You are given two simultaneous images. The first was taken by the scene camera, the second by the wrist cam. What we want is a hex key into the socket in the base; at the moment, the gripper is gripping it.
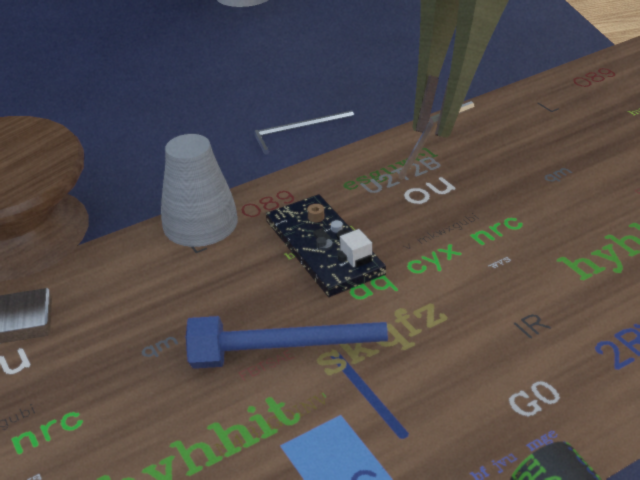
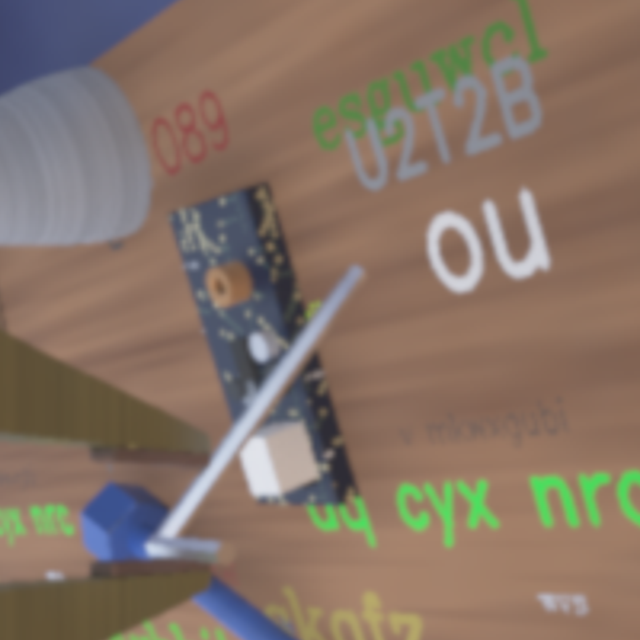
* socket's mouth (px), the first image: (315, 208)
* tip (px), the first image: (401, 177)
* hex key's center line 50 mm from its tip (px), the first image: (433, 121)
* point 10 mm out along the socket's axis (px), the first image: (314, 190)
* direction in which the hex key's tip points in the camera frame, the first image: [-0.17, 0.38, 0.91]
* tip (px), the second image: (358, 270)
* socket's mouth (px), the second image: (218, 287)
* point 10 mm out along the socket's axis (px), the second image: (171, 303)
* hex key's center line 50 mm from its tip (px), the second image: (166, 538)
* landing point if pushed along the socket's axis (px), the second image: (368, 267)
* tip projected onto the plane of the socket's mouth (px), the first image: (401, 180)

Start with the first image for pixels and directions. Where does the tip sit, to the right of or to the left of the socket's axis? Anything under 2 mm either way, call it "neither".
right

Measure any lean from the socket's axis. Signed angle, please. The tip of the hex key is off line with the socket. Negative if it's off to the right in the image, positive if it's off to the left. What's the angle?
12.9°

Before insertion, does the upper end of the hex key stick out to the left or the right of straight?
right

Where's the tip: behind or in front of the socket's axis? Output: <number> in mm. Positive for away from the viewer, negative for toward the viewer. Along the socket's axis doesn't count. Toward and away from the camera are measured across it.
+19

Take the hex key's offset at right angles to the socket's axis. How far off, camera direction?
19 mm too far from the camera.

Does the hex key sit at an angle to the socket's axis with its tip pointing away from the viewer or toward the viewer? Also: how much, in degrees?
away, 28.3°

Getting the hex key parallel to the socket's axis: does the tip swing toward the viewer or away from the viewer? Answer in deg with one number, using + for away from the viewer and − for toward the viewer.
-28.3

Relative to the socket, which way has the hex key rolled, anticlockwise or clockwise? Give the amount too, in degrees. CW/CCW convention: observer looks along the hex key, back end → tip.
Hard to tell from this view: probably between 5.0° clockwise and 43.0° anticlockwise. I'd look again from closer, or from another side.
